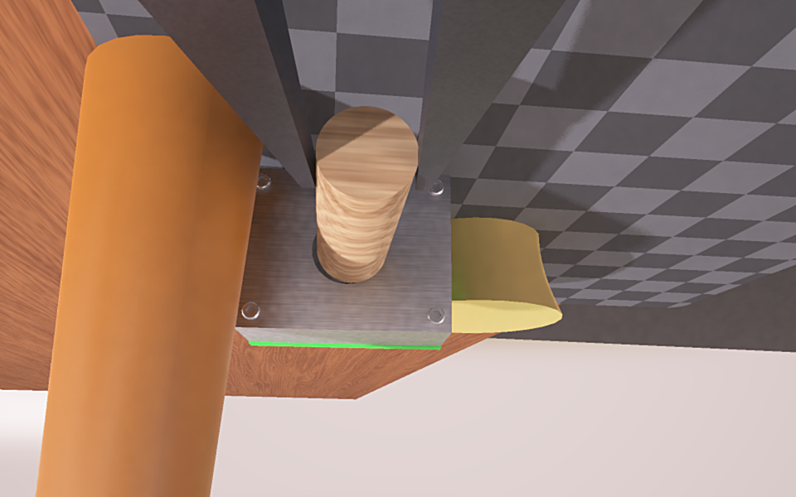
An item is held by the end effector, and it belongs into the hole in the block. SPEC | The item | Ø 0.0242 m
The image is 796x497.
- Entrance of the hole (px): [347, 249]
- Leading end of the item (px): [351, 249]
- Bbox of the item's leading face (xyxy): [317, 216, 386, 282]
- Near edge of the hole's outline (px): [349, 283]
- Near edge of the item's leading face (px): [353, 282]
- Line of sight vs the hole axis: 17°
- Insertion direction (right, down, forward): [-0.06, 0.29, 0.95]
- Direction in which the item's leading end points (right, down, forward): [-0.12, 0.30, 0.95]
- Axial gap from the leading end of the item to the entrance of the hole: 0.9 mm
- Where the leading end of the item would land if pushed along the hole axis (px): [351, 249]
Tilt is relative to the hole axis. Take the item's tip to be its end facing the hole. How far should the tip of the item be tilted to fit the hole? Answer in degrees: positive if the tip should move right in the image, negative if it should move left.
+4°
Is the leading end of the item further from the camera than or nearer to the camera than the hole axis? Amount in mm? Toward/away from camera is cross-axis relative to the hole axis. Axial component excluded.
Nearer, 0.1 mm
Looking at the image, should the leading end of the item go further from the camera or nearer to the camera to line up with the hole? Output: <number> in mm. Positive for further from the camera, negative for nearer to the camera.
+0.1
